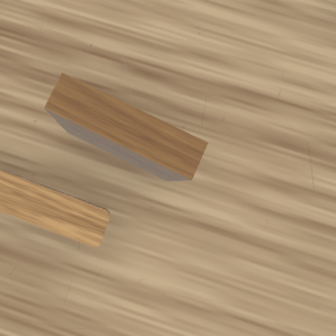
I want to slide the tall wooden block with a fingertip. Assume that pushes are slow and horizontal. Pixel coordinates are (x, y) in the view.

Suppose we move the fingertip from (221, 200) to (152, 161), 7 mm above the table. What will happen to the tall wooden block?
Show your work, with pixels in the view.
In the view, it goes mostly left.
The center of mass is at (123, 136). Projected to the push's height, it's at (122, 143).
The push's line passes through the center of mass.
Pushing left, through the center of mass, slides it with almost no turn.
Answer: It slides along with almost no turn.
